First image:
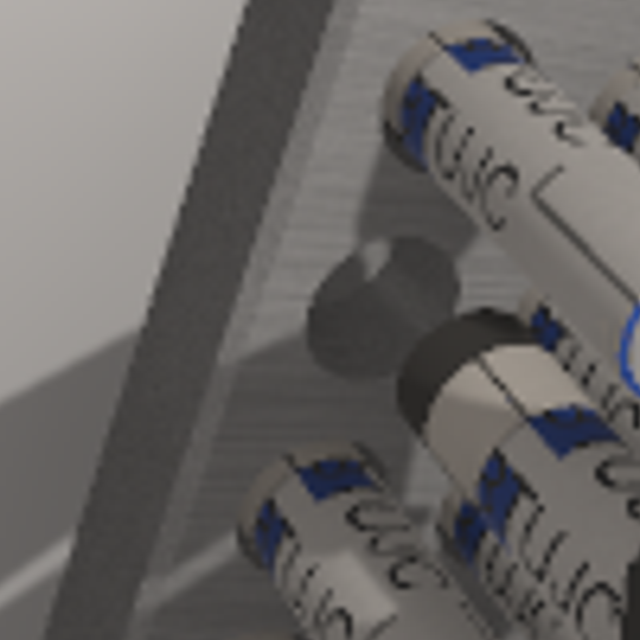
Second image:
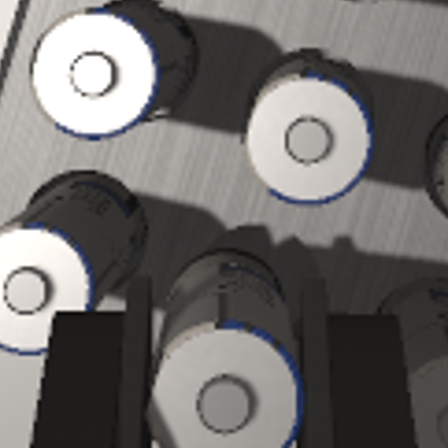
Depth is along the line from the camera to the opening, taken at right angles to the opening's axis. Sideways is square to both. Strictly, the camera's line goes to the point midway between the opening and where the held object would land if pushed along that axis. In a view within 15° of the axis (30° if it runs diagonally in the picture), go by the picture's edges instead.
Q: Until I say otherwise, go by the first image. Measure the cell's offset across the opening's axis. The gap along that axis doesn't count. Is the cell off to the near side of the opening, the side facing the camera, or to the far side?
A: near
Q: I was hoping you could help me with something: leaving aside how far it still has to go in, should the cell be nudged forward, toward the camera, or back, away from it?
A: back
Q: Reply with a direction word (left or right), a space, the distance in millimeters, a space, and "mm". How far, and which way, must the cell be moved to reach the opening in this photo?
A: left 2 mm
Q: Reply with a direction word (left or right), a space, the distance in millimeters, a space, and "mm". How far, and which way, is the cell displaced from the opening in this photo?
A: right 2 mm
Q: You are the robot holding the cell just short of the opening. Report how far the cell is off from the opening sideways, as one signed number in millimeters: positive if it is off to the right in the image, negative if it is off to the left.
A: +2 mm
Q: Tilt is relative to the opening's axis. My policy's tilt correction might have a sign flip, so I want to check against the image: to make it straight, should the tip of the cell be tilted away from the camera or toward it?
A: The tip should be tilted away from the camera.
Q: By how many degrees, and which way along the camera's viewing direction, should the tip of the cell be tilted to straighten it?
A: 3° away from the camera
